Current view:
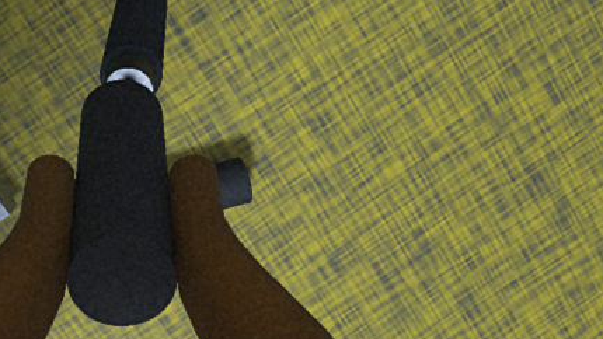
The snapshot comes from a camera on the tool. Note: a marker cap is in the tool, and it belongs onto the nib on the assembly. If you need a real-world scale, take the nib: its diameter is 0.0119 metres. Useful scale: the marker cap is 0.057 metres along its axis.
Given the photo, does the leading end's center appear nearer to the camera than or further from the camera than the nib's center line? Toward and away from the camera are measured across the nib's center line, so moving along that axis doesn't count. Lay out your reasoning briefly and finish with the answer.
Leading end at [122, 116], nib at [126, 102]
Gap along the axis ≈ 20.1 mm
Pushed straight on, it lands at [127, 80]
Its miss has a component of 21.6 px nearer to the camera
Scale that way ≈ 4.4 px/mm
Offset = 21.6 / 4.4 = 4.9 mm
So: nearer
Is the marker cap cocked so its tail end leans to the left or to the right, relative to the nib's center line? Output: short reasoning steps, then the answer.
Leading end at [122, 116]
50 mm back along its center line: [122, 256]
If it were straight, that would be at [101, 244]
The difference has a component of 21.9 px to the right
At about 6.67 px/mm, that's 21.9 / 6.67 = 3.3 mm
Its tail end leans asin(3.3 / 50) = 4° that way, so its leading end points to the left
So: right
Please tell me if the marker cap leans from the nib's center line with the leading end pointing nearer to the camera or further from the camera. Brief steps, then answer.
If it were straight, the marker cap would be seen about 23° from end-on
It's seen about 25° from end-on
Its tail end leans 25 - 23 = 2° further from the camera, so its leading end points nearer to the camera
So: nearer
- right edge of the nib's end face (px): [135, 103]
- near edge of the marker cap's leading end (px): [127, 79]
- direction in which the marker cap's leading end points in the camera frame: [0.00, -0.50, 0.87]
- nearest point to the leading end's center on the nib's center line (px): [121, 140]
